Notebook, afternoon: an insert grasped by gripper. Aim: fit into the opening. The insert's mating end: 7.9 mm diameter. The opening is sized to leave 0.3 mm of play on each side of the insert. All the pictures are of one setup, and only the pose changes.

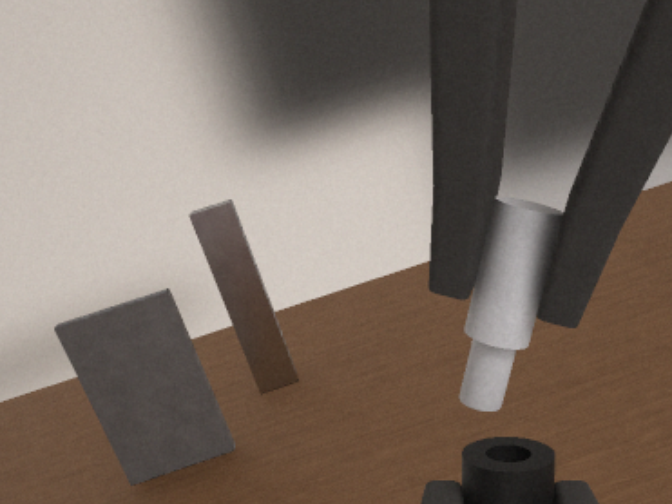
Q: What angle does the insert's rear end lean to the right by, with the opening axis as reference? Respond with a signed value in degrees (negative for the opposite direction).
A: 12.7
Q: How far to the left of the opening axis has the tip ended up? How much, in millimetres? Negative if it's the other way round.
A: 5.3

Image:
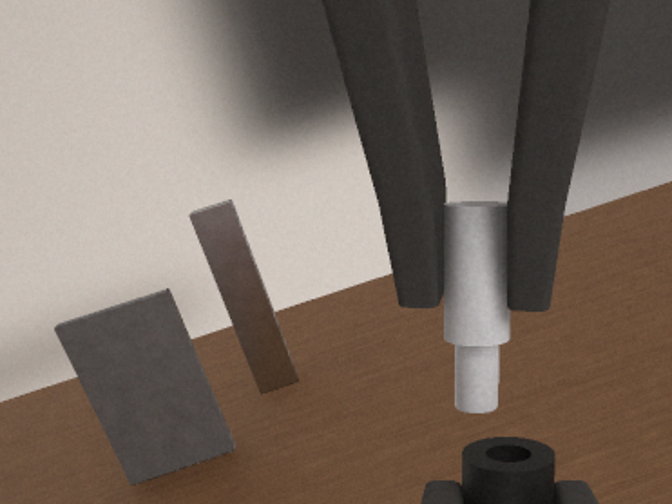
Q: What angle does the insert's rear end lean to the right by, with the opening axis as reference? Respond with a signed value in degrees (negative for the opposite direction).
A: 0.0
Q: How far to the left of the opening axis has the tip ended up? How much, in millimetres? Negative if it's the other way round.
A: 6.0

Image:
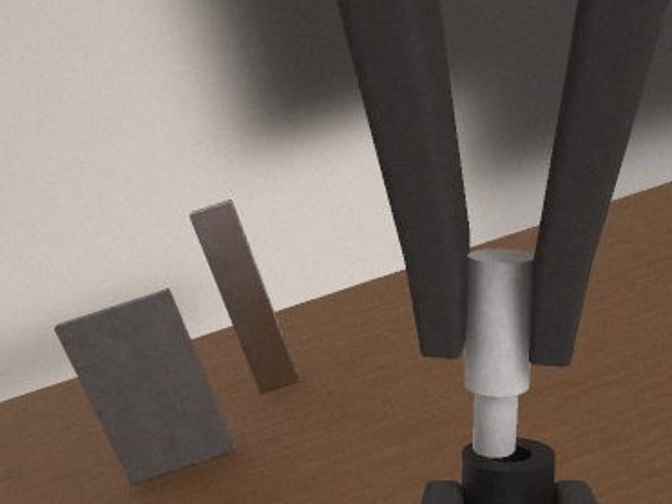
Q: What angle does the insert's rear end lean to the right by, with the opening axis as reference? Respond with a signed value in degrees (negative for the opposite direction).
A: 1.4
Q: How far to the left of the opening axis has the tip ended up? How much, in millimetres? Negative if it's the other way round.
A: 2.7

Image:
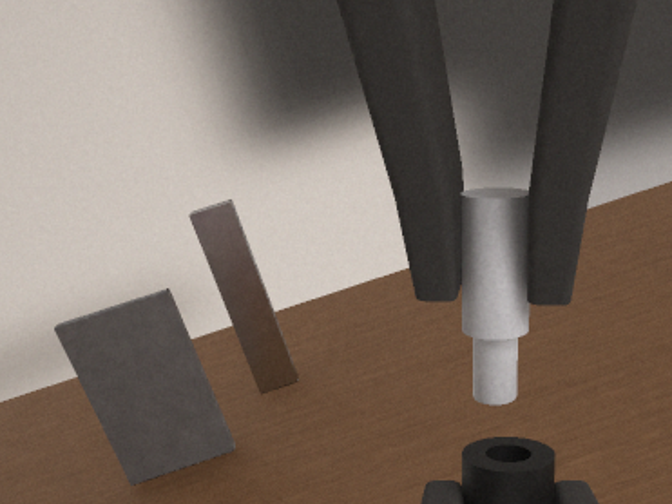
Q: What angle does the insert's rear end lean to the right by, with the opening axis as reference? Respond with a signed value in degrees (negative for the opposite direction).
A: -0.3
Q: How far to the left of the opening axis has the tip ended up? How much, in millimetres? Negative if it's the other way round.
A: 2.7

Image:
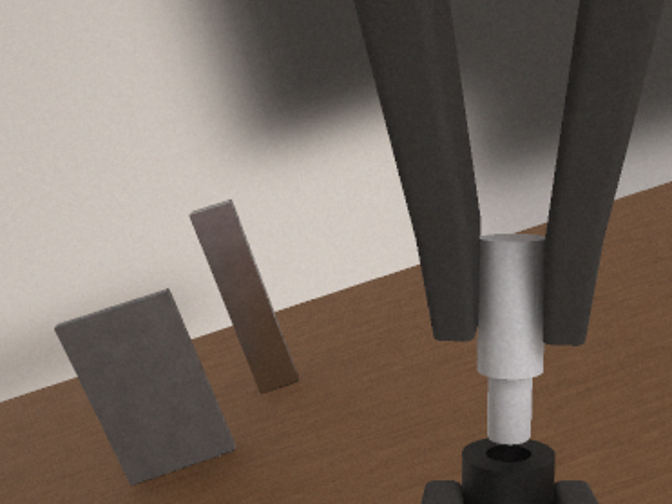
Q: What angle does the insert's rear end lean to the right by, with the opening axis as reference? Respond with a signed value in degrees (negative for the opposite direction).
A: 0.0
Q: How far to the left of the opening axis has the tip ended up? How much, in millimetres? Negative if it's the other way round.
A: 0.0

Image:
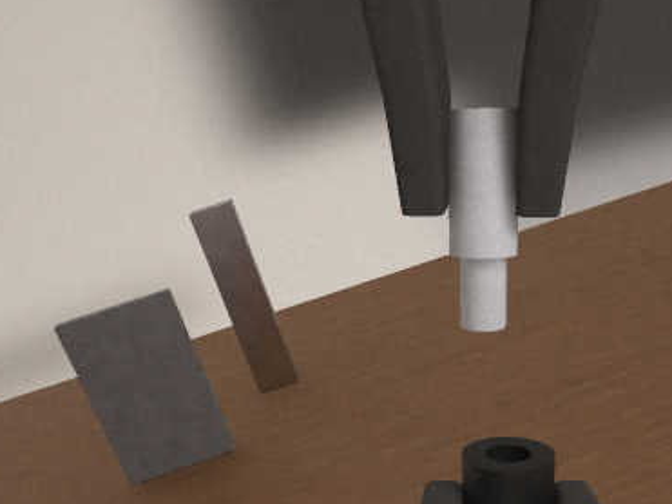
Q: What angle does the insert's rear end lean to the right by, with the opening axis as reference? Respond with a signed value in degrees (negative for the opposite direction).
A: -0.5
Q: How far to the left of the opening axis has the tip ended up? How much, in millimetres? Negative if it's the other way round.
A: 4.9

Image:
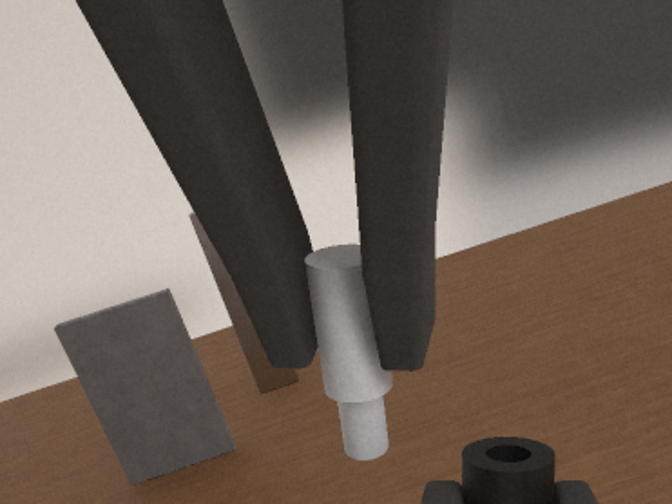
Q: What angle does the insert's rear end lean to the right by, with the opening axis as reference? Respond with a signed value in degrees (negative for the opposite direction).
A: -3.4
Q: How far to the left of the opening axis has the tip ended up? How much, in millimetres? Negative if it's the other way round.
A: 25.6

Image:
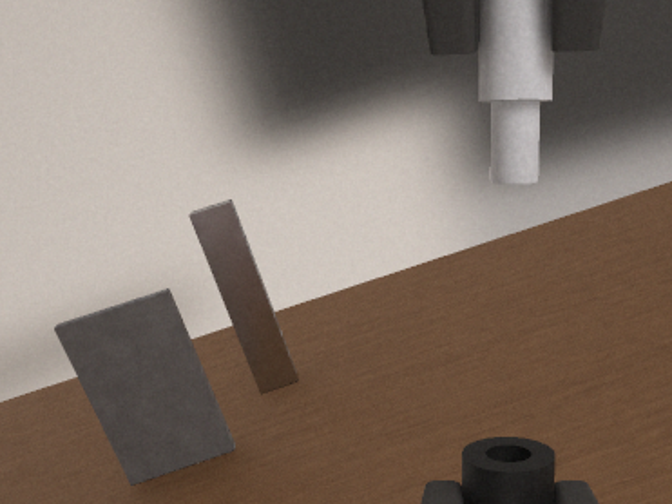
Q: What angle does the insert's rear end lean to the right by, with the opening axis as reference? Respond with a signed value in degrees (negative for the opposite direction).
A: -0.3
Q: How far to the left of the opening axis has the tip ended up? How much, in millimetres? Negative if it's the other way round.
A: 0.0
